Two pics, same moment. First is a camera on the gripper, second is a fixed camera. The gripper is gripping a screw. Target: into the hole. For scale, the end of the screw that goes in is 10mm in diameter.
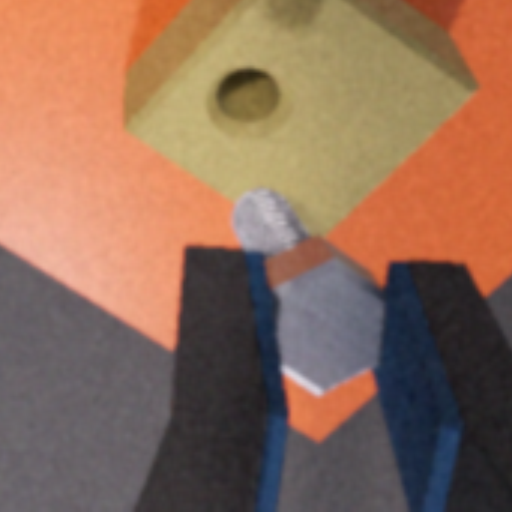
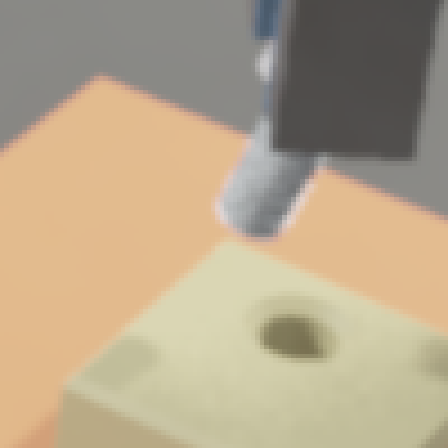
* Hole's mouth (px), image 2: (300, 327)
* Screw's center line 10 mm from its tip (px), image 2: (279, 164)
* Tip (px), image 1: (260, 216)
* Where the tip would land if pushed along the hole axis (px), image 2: (234, 325)
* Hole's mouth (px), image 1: (249, 102)
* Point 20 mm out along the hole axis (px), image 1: (264, 181)
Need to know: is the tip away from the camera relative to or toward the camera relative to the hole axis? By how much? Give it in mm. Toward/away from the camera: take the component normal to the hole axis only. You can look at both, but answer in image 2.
Toward, 2.0 mm
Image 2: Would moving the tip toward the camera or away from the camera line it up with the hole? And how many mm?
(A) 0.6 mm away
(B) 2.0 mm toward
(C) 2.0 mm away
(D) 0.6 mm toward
C
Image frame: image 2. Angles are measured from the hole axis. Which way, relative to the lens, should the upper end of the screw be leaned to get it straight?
Away from the lens
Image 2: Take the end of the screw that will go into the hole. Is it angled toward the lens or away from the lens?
Away from the lens
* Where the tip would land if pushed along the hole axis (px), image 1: (247, 145)
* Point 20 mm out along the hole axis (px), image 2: (318, 203)
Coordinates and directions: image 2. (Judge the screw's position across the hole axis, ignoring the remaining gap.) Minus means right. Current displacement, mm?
8.7 mm
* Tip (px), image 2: (249, 218)
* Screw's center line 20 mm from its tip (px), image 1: (301, 284)
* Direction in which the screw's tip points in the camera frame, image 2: [-0.36, 0.76, 0.54]
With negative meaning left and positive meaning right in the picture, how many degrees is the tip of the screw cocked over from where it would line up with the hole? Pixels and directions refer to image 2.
-17°
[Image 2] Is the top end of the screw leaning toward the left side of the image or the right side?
Right side
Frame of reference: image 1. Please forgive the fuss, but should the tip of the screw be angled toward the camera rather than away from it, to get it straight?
Yes
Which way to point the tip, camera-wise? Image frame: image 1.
Toward the camera.
